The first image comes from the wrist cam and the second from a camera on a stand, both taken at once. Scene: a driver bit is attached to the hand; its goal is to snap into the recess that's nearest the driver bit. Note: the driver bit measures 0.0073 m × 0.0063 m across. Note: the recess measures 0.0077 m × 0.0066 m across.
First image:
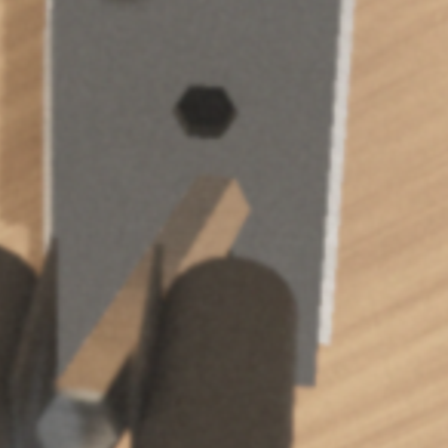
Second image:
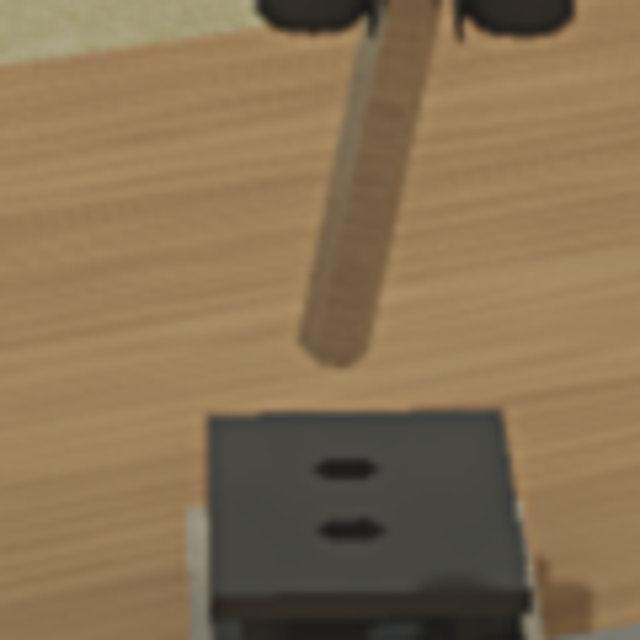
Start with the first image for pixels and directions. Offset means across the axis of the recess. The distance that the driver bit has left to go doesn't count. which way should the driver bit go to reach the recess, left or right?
left
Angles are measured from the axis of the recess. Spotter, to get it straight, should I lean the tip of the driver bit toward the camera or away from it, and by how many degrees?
Toward the camera, 11°
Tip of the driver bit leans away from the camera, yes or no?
Yes
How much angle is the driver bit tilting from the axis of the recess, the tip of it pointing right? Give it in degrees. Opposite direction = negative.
11
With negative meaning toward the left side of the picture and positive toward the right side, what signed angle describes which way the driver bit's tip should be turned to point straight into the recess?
-11°
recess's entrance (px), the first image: (205, 112)
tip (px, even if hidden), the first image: (215, 204)
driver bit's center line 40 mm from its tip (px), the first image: (111, 374)
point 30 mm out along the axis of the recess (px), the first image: (192, 264)
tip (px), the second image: (331, 352)
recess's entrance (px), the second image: (351, 530)
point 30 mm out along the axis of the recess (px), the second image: (349, 247)
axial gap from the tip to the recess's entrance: 19.0 mm
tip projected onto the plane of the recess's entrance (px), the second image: (332, 530)
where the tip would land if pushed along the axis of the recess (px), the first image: (221, 113)
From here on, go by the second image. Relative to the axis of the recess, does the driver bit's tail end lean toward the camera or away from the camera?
toward
